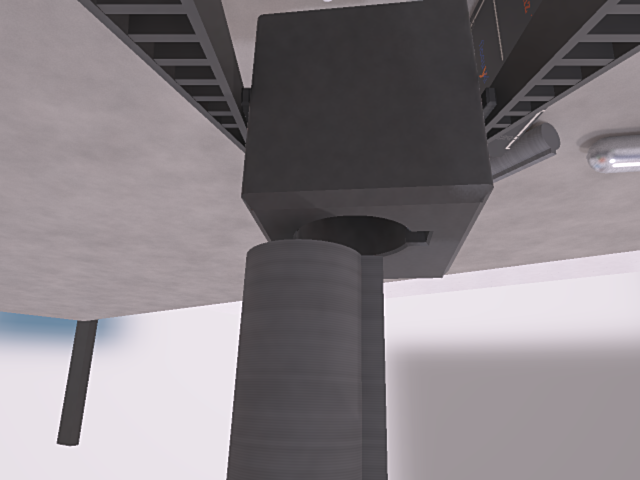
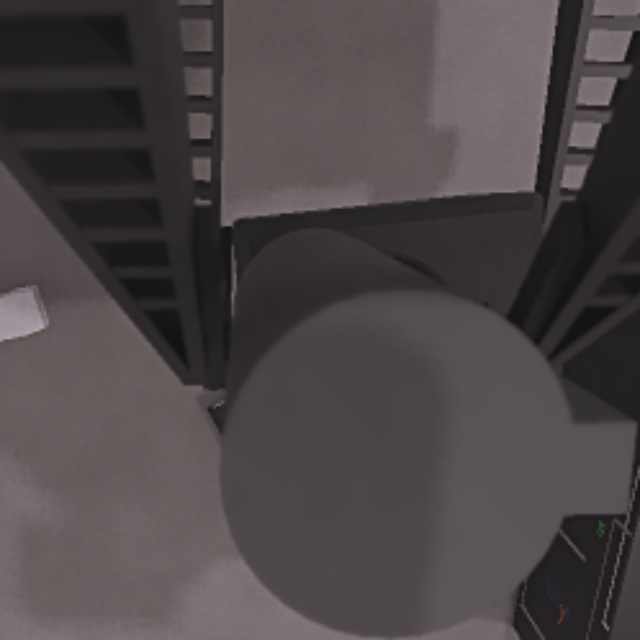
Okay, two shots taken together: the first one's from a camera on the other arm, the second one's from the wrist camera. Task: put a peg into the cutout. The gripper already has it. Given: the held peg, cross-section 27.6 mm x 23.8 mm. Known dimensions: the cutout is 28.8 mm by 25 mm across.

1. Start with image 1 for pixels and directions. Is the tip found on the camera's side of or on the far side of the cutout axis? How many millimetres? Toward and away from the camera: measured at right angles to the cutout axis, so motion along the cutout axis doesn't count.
4.6 mm to the camera's side

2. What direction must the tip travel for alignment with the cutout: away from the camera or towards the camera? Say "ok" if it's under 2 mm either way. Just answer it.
Away

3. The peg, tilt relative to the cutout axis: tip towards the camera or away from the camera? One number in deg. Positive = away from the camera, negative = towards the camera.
-1

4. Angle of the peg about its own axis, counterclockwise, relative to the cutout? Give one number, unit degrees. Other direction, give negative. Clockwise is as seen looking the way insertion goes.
-4

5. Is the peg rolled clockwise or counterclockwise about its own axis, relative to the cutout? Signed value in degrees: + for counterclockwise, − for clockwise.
-4
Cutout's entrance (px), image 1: (352, 240)
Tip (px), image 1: (304, 259)
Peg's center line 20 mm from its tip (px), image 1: (300, 359)
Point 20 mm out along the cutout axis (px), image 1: (353, 331)
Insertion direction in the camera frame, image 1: [0.02, -0.93, 0.36]
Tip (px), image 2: (314, 315)
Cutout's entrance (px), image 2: (377, 342)
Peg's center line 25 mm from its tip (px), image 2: (326, 338)
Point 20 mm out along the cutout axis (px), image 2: (395, 359)
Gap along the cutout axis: 6.1 mm
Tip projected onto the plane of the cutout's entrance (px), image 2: (311, 311)
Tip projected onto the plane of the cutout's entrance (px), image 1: (305, 232)
